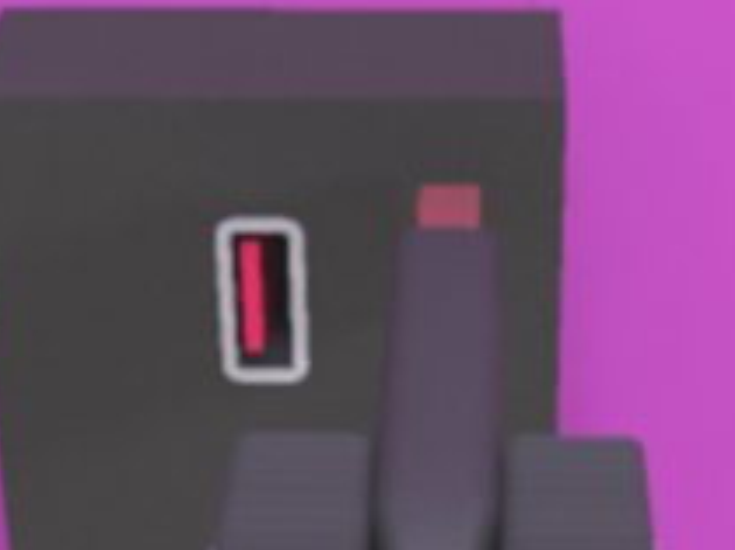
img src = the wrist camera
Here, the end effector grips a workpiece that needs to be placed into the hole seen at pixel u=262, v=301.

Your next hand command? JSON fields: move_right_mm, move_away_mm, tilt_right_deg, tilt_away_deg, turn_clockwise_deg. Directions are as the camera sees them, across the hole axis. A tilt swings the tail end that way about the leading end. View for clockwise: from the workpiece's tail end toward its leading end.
{"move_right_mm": -14.0, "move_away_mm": 8.8, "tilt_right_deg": 0, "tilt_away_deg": 0, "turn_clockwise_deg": 0}
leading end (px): (449, 258)
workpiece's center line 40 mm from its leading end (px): (438, 544)
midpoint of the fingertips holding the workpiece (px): (438, 529)
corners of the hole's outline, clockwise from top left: (229, 231), (289, 231), (295, 370), (236, 369)
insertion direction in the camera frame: [0.03, -0.53, 0.85]
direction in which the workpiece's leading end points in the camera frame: [0.03, -0.53, 0.85]
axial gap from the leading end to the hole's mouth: 6.4 mm
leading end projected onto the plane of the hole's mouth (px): (451, 222)
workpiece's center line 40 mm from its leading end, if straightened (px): (438, 543)
